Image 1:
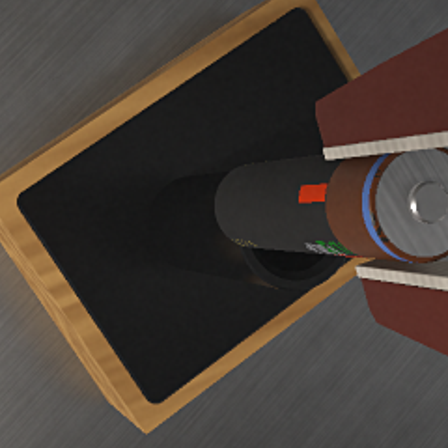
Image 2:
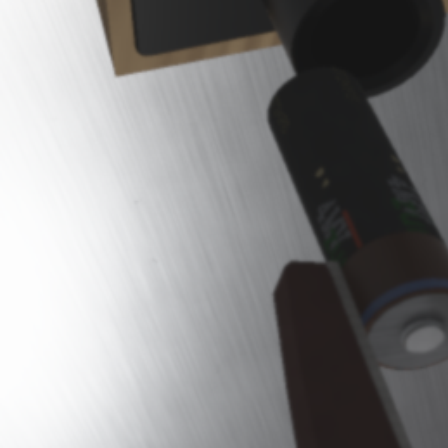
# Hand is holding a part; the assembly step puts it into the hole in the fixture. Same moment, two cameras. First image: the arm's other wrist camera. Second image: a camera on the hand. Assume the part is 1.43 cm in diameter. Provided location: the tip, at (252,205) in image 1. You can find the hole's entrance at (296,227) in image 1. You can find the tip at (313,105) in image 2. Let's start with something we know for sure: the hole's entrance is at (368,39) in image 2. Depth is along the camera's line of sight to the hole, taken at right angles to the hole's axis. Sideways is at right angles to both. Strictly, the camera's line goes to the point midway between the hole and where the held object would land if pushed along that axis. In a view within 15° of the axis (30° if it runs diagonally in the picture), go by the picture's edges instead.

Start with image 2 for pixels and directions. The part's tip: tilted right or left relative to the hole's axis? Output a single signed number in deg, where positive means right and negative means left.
-1

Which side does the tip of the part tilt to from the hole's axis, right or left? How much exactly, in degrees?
left, 1°

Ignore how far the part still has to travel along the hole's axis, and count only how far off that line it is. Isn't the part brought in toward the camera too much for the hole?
No

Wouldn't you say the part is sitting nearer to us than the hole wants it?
No

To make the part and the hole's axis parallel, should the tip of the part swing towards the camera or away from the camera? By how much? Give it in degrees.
towards, 1°

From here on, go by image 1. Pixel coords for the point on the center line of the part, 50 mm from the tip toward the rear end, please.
(425,202)

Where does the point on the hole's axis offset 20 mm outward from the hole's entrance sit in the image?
(352,229)

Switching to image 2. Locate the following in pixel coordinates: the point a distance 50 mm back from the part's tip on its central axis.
(421,332)

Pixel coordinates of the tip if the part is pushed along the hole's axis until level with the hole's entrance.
(305,87)

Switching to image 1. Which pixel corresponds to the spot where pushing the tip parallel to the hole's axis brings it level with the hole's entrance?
(241,205)
